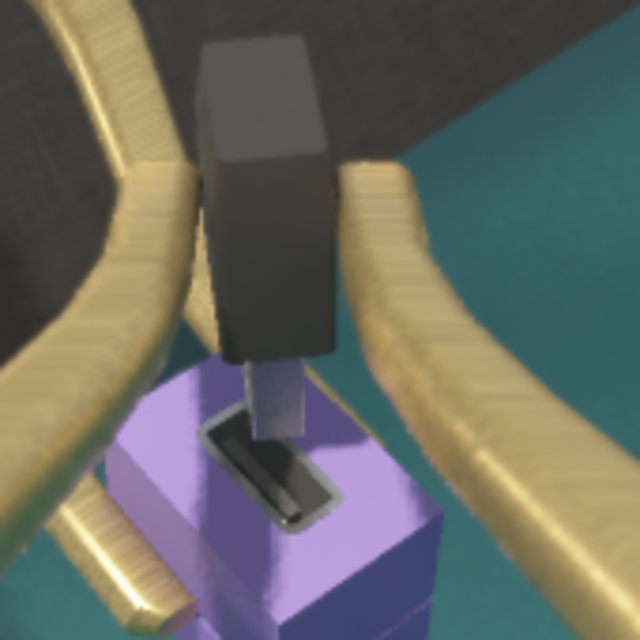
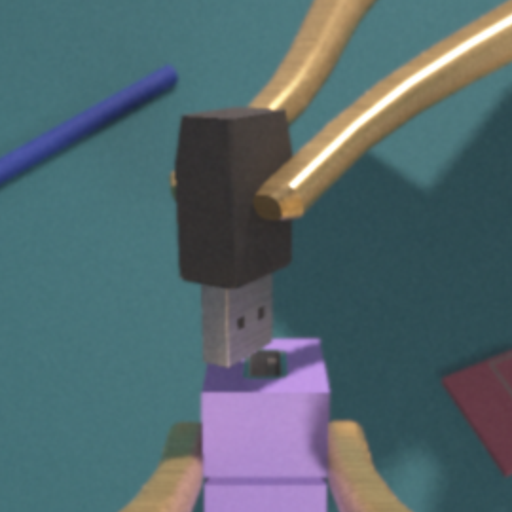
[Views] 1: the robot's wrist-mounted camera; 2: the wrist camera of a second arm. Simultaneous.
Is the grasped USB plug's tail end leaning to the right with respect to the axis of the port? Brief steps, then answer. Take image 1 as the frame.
Leading end at (271, 386)
30 mm back along its center line: (263, 129)
If it were straight, that would be at (273, 138)
The difference has a component of 10.5 px to the left
At about 13.19 px/mm, that's 10.5 / 13.19 = 0.8 mm
Its tail end leans asin(0.8 / 30) = 2° that way, so its leading end points to the right
Answer: no

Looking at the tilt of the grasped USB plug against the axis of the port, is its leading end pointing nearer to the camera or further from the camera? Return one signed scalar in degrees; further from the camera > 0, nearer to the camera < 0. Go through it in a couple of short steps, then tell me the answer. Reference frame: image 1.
Leading end at (271, 386)
30 mm back along its center line: (263, 129)
If it were straight, that would be at (273, 138)
The difference has a component of 9.4 px further from the camera
At about 9.06 px/mm, that's 9.4 / 9.06 = 1.0 mm
Its tail end leans asin(1.0 / 30) = 2° that way, so its leading end points nearer to the camera
Answer: -2

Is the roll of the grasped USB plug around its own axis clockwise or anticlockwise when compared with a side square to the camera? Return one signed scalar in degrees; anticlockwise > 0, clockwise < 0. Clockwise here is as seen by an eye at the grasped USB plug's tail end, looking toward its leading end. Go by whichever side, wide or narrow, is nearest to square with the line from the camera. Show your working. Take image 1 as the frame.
Across its leading end, its midline runs from (245, 388) to (296, 383)
Square to the camera, that would run from (245, 386) to (296, 385)
So it's rolled about 6° anticlockwise
Answer: +6

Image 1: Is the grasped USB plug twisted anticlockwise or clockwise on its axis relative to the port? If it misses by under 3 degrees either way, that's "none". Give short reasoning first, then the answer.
Across its leading end, its midline runs from (245, 388) to (296, 383)
Matched to the port, that would run from (250, 398) to (291, 373)
So it's rolled about 31° clockwise
Answer: clockwise

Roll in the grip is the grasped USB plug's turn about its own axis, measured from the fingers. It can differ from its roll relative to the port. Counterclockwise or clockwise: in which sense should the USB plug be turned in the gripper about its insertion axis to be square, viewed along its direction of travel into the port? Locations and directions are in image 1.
Clockwise

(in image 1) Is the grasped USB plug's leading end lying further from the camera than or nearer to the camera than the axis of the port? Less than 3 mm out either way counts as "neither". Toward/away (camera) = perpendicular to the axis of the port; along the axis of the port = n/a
further

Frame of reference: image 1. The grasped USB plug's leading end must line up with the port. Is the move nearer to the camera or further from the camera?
nearer
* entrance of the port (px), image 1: (268, 465)
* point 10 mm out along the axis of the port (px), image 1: (269, 393)
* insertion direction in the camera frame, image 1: [0.03, 0.72, 0.69]
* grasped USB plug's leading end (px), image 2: (238, 352)
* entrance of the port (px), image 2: (265, 363)
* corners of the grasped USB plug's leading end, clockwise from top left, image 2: (202, 362), (247, 338), (272, 343), (228, 368)
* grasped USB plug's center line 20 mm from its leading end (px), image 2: (236, 215)
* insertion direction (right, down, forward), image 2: [0.00, 0.93, 0.38]
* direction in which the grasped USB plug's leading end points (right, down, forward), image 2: [0.00, 0.91, 0.42]
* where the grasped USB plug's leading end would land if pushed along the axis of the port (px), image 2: (238, 373)
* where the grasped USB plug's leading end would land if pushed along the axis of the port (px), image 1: (270, 409)
